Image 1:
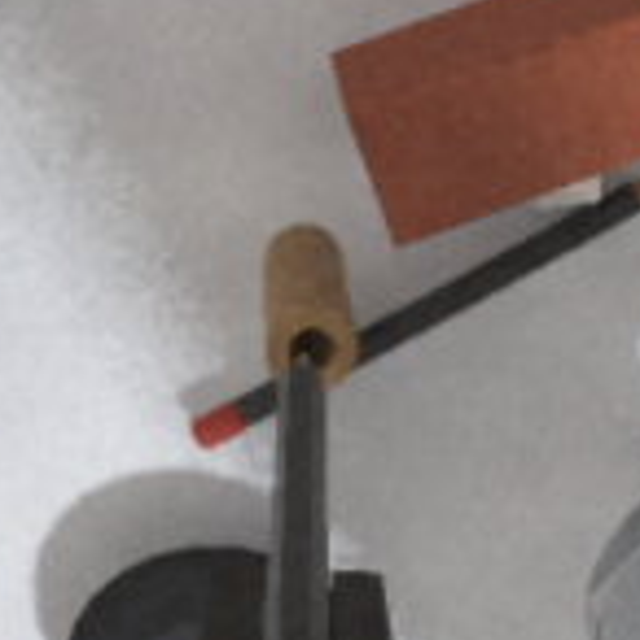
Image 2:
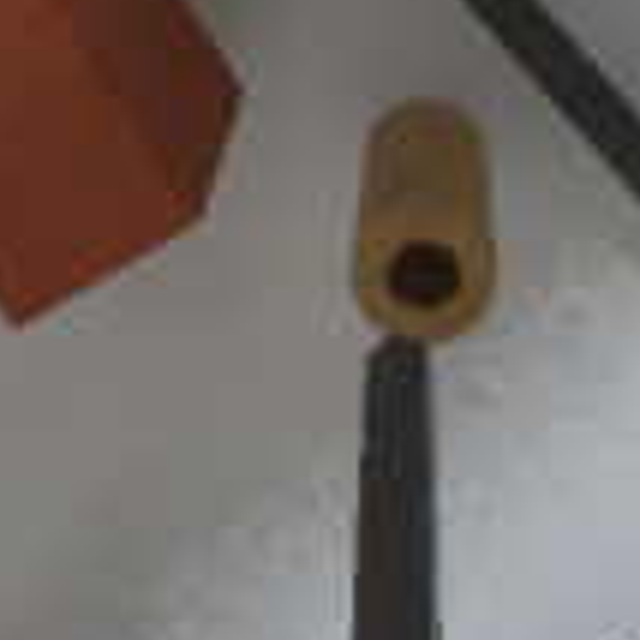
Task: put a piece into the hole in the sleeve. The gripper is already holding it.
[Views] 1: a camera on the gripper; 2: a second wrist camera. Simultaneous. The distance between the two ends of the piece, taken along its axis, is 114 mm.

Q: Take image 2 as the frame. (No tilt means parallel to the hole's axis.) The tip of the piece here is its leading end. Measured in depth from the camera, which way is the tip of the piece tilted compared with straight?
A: Toward the camera
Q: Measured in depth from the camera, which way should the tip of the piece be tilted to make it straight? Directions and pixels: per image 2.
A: Away from the camera
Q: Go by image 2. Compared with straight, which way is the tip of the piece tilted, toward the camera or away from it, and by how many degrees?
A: Toward the camera, 2°
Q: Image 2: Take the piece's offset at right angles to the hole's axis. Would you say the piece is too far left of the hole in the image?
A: Yes
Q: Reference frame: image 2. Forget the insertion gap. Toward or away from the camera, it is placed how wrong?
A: Too far away from the camera
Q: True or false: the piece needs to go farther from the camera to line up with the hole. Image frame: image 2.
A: False
